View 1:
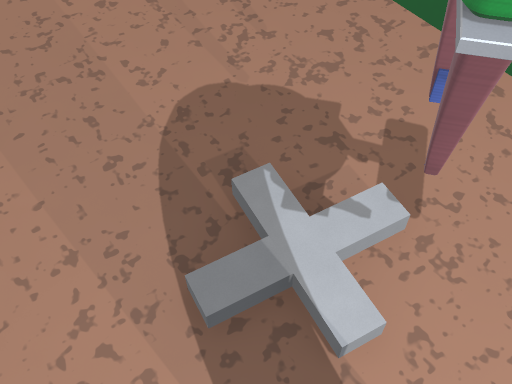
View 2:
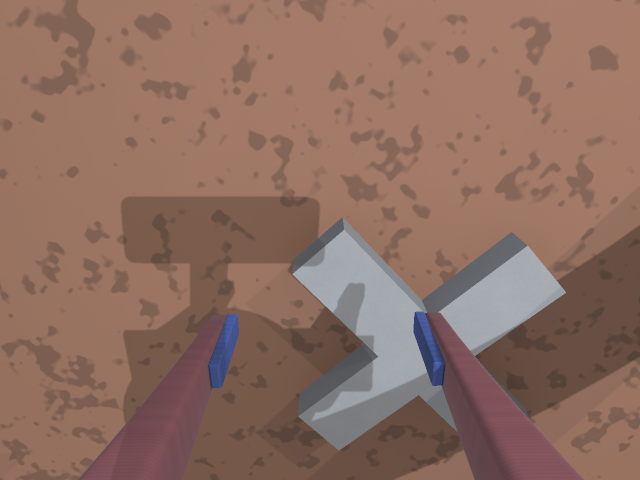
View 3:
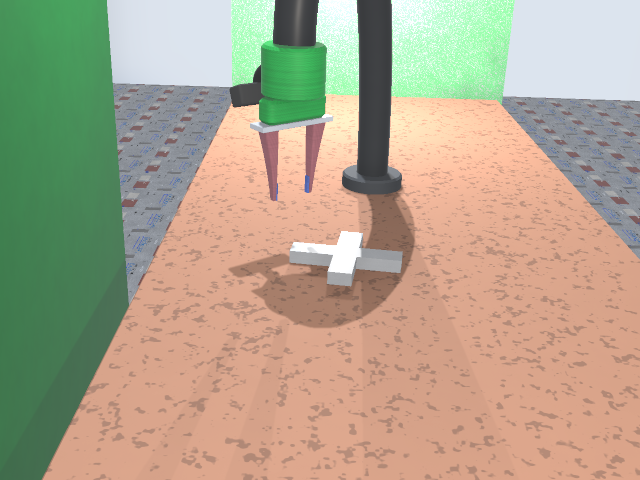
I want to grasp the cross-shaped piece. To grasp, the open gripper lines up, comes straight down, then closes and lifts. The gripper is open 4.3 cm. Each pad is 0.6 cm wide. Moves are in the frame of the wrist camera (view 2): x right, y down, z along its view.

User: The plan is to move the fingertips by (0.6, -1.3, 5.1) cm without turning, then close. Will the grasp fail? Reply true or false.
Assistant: true
